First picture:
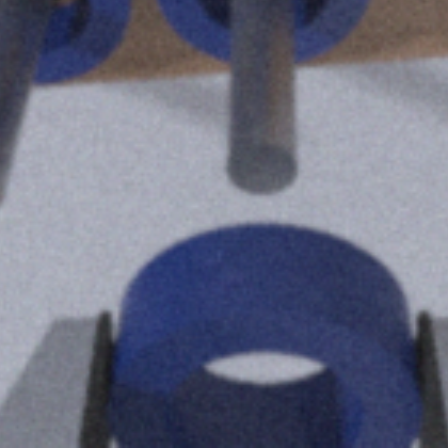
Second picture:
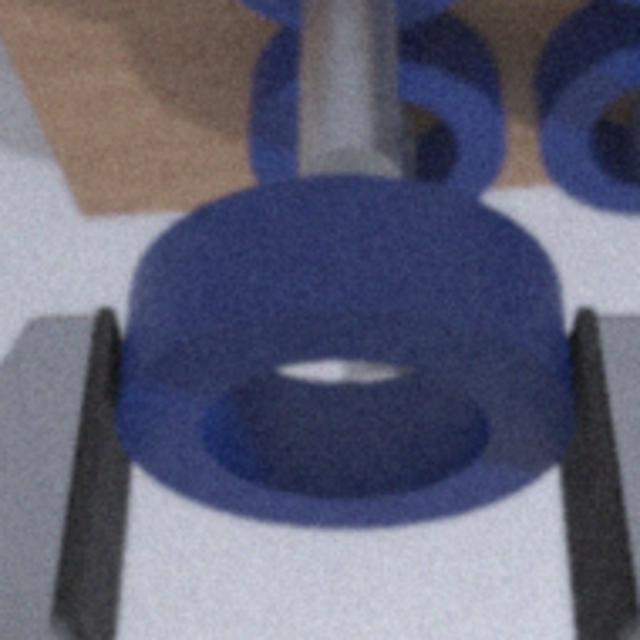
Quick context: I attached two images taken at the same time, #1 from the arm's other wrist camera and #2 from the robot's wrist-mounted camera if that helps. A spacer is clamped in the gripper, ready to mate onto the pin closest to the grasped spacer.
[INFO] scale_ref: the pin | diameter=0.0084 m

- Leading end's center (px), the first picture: (264, 322)
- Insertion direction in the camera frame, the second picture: [0.00, -0.86, 0.50]
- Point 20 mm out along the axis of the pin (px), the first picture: (260, 327)
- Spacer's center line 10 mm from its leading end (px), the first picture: (264, 415)

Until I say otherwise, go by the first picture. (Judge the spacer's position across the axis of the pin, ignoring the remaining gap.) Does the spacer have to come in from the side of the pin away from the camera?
Yes

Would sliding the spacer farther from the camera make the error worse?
Yes
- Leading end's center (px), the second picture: (345, 311)
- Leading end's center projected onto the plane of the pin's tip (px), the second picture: (345, 142)
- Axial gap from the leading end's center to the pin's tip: 16.0 mm

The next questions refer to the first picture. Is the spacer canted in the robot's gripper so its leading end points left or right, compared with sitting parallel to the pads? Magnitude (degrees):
0°
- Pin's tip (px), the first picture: (261, 169)
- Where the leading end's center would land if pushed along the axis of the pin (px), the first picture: (264, 198)

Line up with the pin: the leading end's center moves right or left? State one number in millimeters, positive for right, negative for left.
-0.4
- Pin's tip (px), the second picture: (349, 182)
